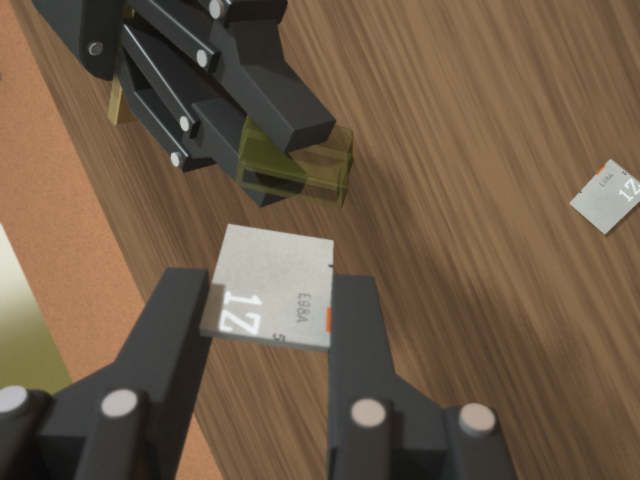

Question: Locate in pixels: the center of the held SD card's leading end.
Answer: (280, 235)
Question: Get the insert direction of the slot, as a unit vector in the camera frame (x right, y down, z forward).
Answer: [0.03, -0.62, 0.78]
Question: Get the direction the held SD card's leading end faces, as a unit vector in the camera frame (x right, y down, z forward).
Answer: [0.03, -0.62, 0.78]
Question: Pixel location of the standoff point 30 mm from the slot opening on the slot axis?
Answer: (280, 259)
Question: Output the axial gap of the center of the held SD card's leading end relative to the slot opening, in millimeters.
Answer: 24.7
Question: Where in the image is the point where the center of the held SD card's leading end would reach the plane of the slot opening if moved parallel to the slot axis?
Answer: (290, 178)
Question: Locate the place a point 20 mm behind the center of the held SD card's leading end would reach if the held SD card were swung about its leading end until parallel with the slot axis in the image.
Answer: (271, 296)
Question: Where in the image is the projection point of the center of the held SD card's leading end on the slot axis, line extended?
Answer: (282, 244)
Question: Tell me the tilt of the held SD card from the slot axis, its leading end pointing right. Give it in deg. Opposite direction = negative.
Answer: 0
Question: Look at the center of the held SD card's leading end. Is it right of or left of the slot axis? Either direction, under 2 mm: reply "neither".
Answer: neither
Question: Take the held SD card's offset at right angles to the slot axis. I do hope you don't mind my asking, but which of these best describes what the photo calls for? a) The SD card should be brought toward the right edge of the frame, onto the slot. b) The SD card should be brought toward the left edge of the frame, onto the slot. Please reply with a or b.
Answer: a
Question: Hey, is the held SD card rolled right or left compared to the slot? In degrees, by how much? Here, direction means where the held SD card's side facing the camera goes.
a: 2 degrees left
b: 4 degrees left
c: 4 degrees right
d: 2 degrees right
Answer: b
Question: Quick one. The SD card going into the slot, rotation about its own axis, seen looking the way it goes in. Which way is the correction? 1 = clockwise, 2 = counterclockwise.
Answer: 1
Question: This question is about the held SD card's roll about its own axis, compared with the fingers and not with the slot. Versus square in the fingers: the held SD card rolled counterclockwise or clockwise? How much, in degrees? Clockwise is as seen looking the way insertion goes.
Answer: 8 degrees clockwise
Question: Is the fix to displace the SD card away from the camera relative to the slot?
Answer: Yes
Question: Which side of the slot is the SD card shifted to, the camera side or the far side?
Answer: The camera side, 2.6 mm.
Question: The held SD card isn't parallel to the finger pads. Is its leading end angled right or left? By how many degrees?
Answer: 1 degree right
